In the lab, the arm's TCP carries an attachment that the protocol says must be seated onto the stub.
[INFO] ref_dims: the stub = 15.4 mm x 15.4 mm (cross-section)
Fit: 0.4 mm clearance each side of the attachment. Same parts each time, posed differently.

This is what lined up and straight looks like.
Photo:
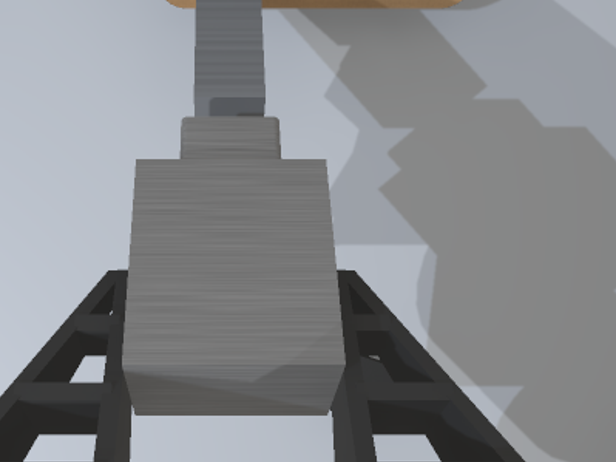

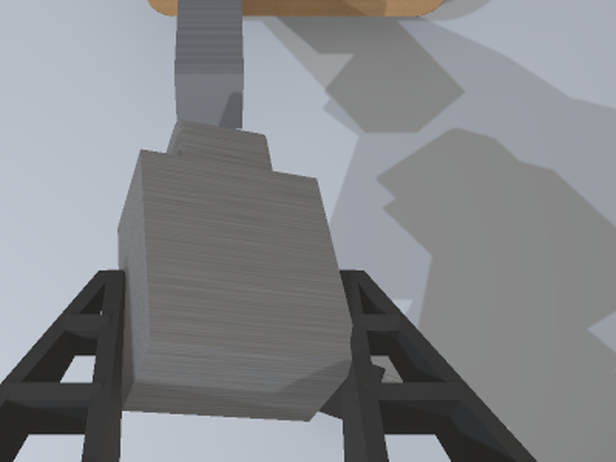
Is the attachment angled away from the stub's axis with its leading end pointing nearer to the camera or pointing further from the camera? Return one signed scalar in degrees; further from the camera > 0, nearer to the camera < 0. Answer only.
0
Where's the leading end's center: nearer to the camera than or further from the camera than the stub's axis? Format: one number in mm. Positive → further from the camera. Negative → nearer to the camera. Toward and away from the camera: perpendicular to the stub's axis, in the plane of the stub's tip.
4.3
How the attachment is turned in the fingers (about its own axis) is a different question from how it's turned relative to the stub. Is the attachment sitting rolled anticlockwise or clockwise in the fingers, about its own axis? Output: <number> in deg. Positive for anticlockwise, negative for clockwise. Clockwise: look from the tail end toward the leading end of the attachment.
-17
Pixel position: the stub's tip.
[209, 102]
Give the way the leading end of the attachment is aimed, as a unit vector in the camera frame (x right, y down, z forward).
[-0.09, -0.82, 0.57]
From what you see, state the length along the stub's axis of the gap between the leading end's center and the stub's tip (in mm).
14.7 mm
